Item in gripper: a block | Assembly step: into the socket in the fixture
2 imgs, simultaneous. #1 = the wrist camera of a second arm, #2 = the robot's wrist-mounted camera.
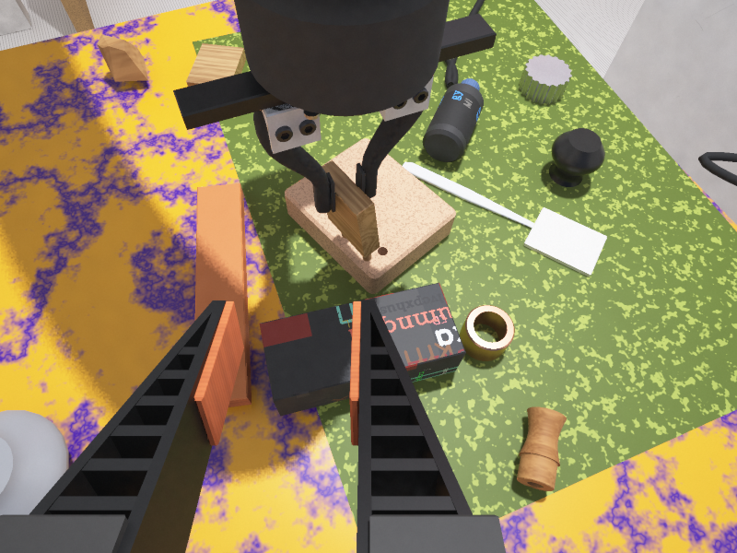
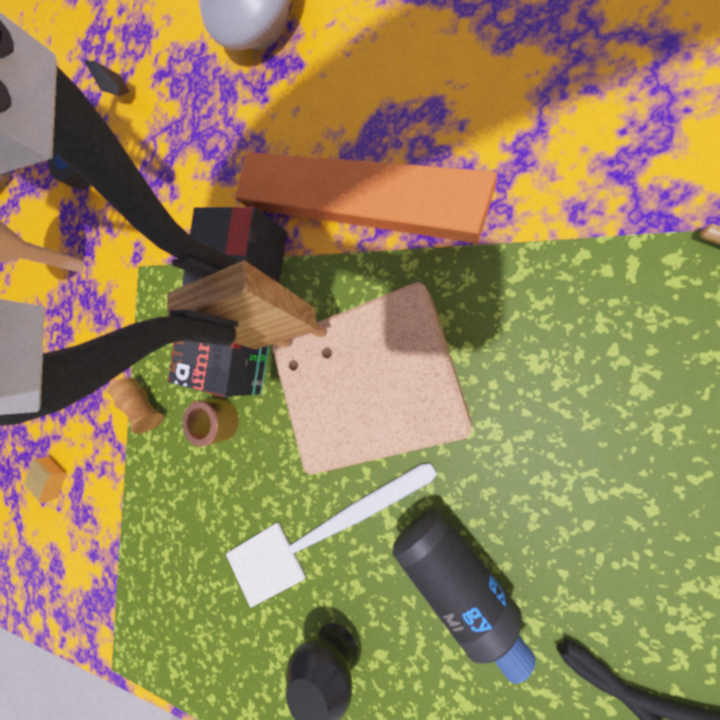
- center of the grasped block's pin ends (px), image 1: [356, 246]
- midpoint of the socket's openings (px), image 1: [371, 240]
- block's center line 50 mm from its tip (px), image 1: [344, 191]
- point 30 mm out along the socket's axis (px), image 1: [373, 206]
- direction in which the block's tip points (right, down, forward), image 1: [0.08, 0.41, 0.91]
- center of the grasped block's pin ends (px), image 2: [303, 338]
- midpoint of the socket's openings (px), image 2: [309, 359]
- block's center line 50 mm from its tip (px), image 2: [214, 296]
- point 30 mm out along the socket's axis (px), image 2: [268, 354]
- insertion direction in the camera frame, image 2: [0.34, 0.02, 0.94]
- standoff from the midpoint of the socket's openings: 0.0029 m
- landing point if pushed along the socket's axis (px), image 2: [306, 338]
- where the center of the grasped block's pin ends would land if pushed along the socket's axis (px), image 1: [356, 249]

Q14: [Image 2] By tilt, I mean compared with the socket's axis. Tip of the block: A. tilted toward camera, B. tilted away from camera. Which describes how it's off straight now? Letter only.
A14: A

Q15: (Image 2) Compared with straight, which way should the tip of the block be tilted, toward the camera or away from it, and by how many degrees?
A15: Away from the camera, 2.5°

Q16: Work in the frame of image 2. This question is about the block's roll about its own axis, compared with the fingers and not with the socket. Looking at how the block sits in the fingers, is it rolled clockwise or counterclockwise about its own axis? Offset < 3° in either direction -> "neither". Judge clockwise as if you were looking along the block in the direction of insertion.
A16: counterclockwise

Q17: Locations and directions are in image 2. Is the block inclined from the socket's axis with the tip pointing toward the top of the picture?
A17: no

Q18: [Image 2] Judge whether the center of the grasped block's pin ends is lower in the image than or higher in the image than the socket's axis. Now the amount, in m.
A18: higher, 0.0089 m

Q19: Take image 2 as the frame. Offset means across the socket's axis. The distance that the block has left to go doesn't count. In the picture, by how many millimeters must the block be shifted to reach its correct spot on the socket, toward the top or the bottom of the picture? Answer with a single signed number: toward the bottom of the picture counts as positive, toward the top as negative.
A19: +8.9 mm

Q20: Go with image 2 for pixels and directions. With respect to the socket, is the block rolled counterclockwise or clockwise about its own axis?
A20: clockwise

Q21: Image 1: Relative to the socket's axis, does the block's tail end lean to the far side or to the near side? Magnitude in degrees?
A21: near side, 4.6°

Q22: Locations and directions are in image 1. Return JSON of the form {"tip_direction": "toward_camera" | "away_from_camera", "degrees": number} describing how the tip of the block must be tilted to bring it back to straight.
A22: {"tip_direction": "toward_camera", "degrees": 4.6}

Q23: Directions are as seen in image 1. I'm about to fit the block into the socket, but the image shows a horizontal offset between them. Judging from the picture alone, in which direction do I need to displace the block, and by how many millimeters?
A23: Right, 7.4 mm.

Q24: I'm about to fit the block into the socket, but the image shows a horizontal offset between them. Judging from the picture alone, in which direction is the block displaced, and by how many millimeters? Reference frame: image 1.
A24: Left, 7.4 mm.
